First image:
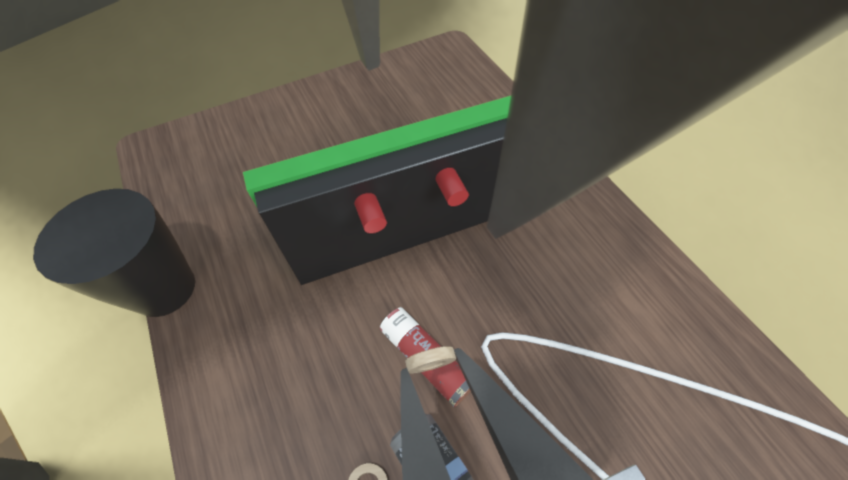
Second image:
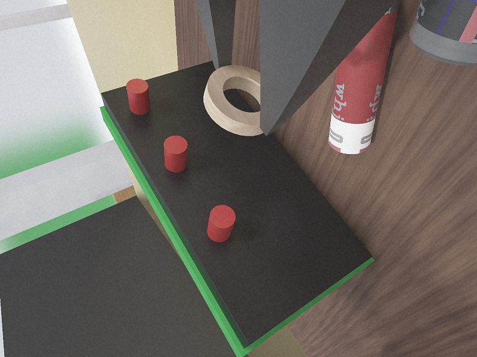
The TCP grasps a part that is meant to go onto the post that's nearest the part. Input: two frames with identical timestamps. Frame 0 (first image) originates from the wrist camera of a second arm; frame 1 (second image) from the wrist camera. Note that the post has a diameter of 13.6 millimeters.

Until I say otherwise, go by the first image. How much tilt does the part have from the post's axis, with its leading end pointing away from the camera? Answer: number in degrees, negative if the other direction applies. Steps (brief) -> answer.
Leading end at (429, 354)
10 mm back along its center line: (434, 375)
If it were straight, that would be at (437, 374)
The difference has a component of 0.5 px farther from the camera
At about 0.51 px/mm, that's 0.5 / 0.51 = 1.0 mm
Its tail end leans asin(1.0 / 10) = 6° that way, so its leading end points closer to the camera
Answer: -6

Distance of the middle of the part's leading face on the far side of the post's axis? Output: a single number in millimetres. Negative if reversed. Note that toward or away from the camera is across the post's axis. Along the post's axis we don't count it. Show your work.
The first image: leading end at (429, 354), post at (375, 225)
The second image: leading end at (240, 105), post at (222, 216)
Let g be the gap along the axis, d the offset away from the first image's camera, and s the offset to the right in the first image
s ≈ 0.7 mm
In the first image it looks 66.3 mm out along the axis: 0.83 g + 0.56 d = 66.3
In the second image it looks -3.0 mm across the axis (right is positive): 0.64 d - 0.77 s = -3.0
Solving: g = 82.5 mm, d = -3.8 mm
Answer: -3.8

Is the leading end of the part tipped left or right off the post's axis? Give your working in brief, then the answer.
Leading end at (429, 354)
10 mm back along its center line: (434, 375)
If it were straight, that would be at (437, 374)
The difference has a component of 2.8 px left
At about 2.15 px/mm, that's 2.8 / 2.15 = 1.3 mm
Its tail end leans asin(1.3 / 10) = 7° that way, so its leading end points right
Answer: Right
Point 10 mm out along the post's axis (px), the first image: (380, 239)
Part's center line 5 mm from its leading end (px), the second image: (245, 94)
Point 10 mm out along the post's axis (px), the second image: (224, 207)
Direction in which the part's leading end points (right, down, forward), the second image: [-0.31, 0.48, 0.82]
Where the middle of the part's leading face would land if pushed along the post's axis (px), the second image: (215, 219)
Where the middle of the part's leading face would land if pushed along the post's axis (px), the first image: (375, 221)
